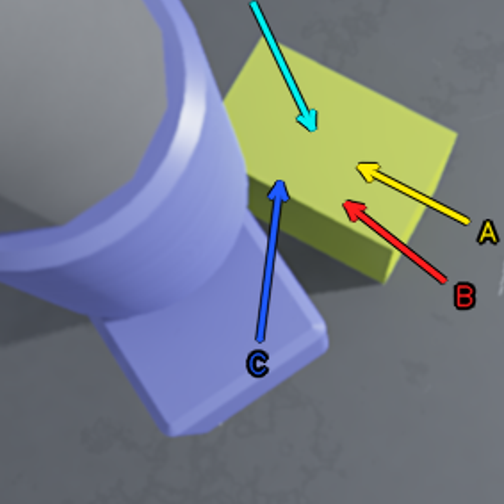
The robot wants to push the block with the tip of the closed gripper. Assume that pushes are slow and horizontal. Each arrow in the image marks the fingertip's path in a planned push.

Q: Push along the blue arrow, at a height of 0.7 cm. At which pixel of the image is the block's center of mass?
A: [328, 170]

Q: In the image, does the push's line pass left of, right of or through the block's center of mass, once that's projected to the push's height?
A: Left of it

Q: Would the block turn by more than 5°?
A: Yes
